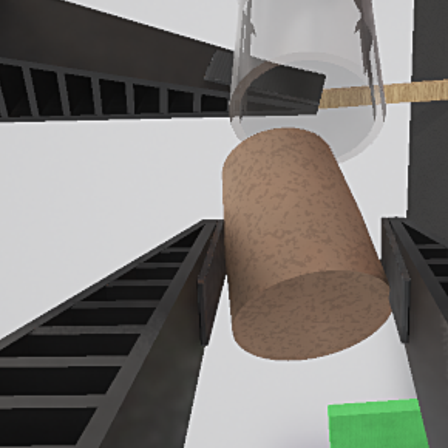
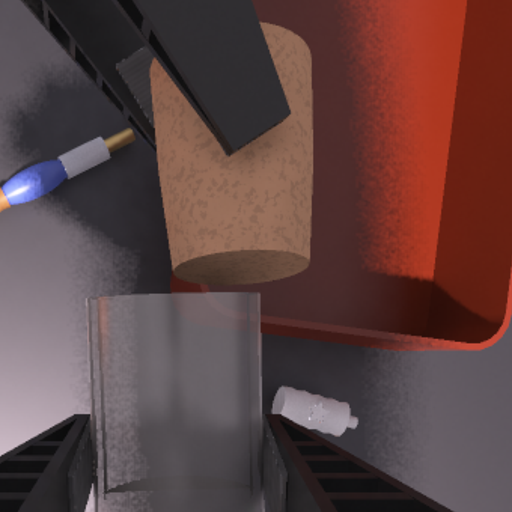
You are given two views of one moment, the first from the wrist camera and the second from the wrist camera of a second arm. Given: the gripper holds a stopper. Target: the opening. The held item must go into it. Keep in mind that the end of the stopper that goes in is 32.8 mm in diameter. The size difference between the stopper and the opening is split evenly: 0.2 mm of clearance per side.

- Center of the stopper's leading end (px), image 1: (278, 169)
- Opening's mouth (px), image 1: (307, 115)
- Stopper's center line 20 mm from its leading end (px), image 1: (293, 230)
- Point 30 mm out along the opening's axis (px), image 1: (309, 209)
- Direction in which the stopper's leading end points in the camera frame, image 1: [-0.19, -0.73, 0.65]
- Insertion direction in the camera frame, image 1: [0.00, -0.74, 0.67]
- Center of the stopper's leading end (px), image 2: (240, 269)
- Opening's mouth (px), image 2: (173, 296)
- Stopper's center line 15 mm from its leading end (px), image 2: (237, 200)
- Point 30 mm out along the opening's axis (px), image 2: (169, 156)
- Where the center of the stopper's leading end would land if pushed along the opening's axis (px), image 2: (241, 293)
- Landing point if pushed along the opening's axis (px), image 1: (278, 154)

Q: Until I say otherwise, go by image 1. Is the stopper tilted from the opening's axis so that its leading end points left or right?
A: Left

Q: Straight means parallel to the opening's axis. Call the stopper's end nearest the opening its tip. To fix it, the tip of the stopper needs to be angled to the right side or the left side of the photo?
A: It needs to be angled to the right side.

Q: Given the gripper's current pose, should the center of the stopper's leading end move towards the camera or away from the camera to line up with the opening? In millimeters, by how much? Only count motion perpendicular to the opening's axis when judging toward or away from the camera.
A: 13.6 mm towards

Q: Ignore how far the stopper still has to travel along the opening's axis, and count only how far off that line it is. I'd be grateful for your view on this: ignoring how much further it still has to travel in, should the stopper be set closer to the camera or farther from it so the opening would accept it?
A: closer

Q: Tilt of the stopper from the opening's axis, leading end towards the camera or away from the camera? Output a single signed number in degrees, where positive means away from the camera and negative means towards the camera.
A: -0.4

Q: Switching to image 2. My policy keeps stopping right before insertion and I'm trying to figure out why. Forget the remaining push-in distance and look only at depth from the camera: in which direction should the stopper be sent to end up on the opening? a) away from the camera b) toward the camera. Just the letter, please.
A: a

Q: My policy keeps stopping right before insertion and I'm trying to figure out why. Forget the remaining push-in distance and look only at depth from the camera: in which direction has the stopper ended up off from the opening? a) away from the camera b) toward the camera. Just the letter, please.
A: b

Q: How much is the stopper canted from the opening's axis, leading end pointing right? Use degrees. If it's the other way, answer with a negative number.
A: 1.4

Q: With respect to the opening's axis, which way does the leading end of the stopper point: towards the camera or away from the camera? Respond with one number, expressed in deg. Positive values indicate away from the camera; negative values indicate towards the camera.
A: -10.6

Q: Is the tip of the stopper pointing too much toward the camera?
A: Yes
